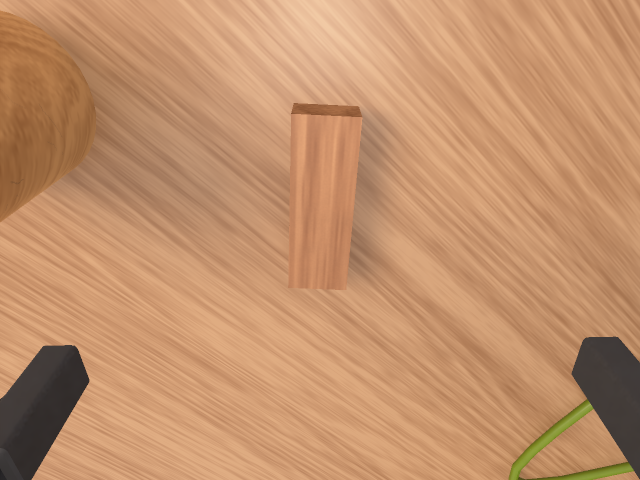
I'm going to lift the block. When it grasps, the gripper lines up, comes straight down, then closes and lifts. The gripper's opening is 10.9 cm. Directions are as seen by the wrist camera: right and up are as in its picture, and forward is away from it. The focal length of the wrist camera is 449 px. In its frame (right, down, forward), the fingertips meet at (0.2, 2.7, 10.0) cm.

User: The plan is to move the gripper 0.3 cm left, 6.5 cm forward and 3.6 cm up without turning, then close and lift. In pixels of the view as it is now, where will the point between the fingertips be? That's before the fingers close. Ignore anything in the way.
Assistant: (317, 215)

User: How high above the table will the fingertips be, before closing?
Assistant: 1.7 cm

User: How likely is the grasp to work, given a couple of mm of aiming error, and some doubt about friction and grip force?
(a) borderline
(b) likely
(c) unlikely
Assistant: a

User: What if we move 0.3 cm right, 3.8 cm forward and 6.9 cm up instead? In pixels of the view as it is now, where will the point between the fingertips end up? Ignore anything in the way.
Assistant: (335, 100)

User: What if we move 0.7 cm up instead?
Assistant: (328, 327)
